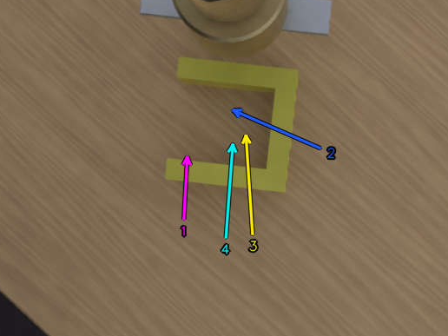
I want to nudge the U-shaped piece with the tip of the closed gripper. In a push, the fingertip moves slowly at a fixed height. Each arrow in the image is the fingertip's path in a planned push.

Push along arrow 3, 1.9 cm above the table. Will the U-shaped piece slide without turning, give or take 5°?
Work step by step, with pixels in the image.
The push goes from [252, 234] to [245, 135].
In the image, it goes mostly up.
The center of mass is at [245, 127].
The push's line passes through the center of mass.
Pushing up, through the center of mass, slides it with almost no turn.
Answer: Yes.
